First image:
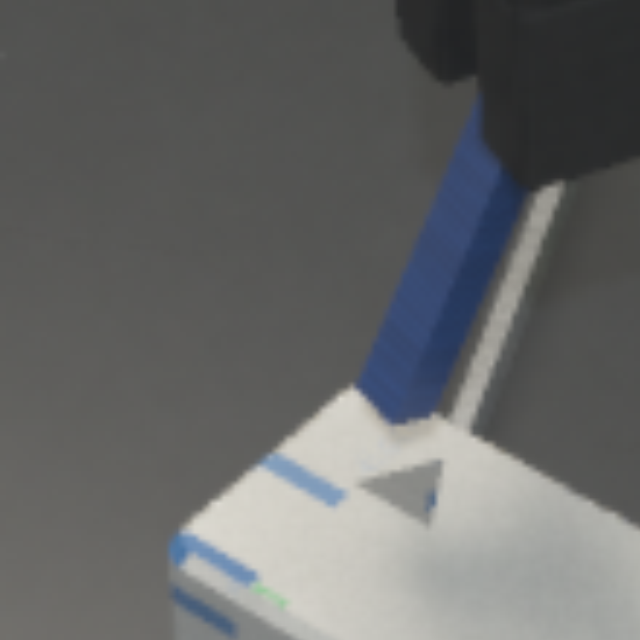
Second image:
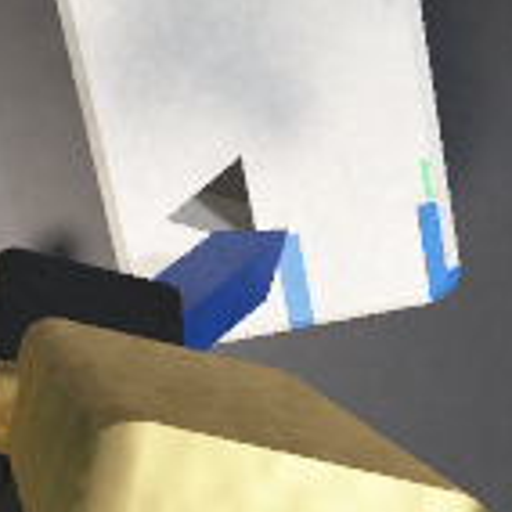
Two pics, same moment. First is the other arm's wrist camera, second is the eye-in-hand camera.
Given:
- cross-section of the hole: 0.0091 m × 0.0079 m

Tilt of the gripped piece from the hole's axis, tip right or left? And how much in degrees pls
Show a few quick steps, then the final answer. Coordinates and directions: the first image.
Tip at (392, 413)
20 mm back along its center line: (477, 211)
If it were straight, that would be at (396, 243)
The difference has a component of 81.2 px right
At about 11.65 px/mm, that's 81.2 / 11.65 = 7.0 mm
Its rear end leans asin(7.0 / 20) = 20° that way, so its tip points left
Answer: left, 20°
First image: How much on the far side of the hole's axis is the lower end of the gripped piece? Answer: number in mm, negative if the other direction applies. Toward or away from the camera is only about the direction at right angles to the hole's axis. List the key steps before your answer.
The first image: tip at (392, 413), hole at (409, 489)
The second image: tip at (258, 252), hole at (221, 208)
Let g be the gap along the axis, d the offset away from the first image's camera, and s the offset to the right in the first image
s ≈ -1.7 mm
In the first image it looks 6.7 mm out along the axis: 0.71 g + 0.71 d = 6.7
In the second image it looks 2.8 mm across the axis (right is positive): -0.72 d - 0.7 s = 2.8
Solving: g = 11.7 mm, d = -2.2 mm
Answer: -2.2
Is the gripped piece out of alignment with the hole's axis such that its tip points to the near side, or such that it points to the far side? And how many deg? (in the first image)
near side, 24°
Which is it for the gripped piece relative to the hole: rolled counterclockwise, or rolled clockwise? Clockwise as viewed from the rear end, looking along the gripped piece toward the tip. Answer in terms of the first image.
clockwise
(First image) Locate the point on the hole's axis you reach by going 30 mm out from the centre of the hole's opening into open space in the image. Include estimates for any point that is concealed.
(416, 241)
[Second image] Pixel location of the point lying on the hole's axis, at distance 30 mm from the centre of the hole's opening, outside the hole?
(232, 349)
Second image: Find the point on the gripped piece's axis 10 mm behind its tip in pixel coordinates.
(198, 300)
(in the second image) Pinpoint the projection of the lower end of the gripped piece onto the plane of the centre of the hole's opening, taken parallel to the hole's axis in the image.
(252, 202)
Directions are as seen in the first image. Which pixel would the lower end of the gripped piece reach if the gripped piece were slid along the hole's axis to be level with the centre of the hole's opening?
(389, 506)
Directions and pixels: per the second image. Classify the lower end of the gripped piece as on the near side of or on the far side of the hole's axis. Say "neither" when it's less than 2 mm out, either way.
neither
